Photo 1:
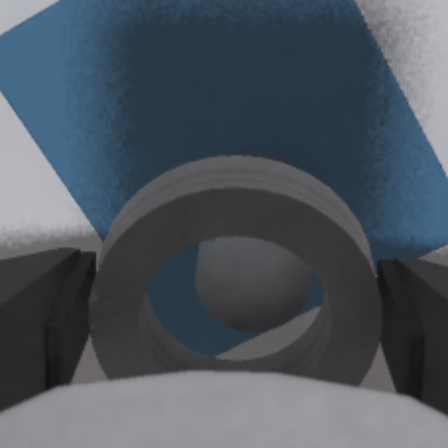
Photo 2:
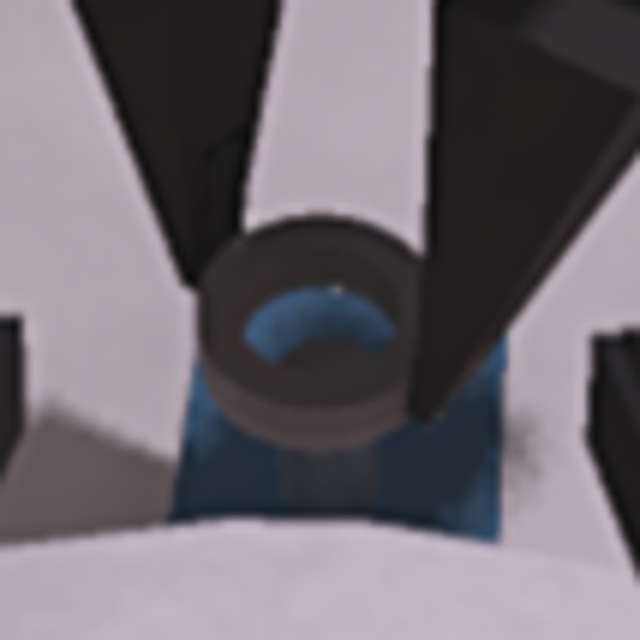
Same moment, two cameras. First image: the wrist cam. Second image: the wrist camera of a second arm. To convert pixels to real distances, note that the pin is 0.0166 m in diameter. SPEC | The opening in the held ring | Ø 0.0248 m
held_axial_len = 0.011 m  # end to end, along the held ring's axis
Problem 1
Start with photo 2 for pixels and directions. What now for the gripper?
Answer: It's lined up and straight, so guide it straight on.
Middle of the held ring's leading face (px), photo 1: (236,283)
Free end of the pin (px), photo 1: (253,281)
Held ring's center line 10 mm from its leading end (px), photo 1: (235,319)
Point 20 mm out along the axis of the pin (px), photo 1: (254,354)
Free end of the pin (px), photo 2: (326,378)
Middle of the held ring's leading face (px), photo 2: (319,350)
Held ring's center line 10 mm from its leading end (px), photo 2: (318,311)
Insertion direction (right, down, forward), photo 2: [0.02, 0.62, 0.78]
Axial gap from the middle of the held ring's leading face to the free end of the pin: 3.6 mm
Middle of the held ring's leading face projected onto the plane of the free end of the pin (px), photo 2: (319,364)
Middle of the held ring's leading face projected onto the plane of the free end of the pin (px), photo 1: (236,271)
